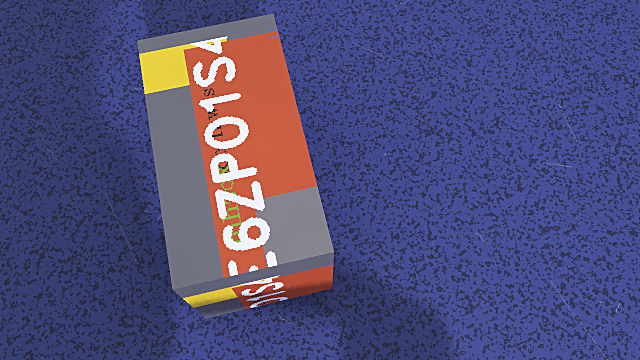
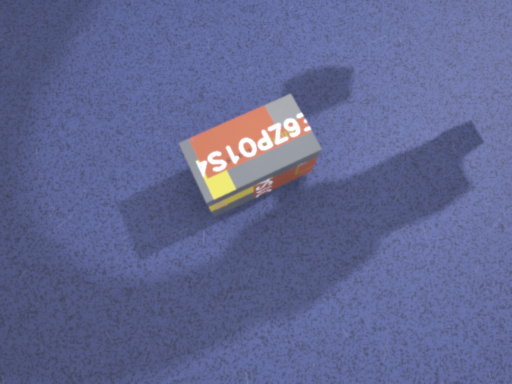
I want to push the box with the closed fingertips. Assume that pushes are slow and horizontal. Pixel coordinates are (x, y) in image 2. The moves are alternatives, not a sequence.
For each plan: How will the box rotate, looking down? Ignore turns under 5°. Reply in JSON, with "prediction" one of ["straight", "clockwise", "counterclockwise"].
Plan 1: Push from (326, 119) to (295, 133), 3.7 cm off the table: {"prediction": "straight"}
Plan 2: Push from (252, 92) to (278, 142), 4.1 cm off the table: {"prediction": "clockwise"}
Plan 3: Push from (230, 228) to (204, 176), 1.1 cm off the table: {"prediction": "clockwise"}
